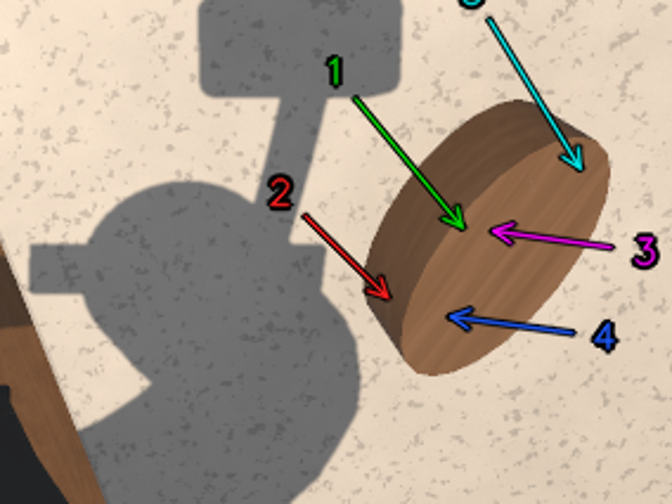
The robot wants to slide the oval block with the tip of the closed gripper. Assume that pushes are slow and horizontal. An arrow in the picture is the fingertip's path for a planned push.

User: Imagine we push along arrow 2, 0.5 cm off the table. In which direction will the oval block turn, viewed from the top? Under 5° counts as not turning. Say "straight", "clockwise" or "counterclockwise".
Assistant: counterclockwise
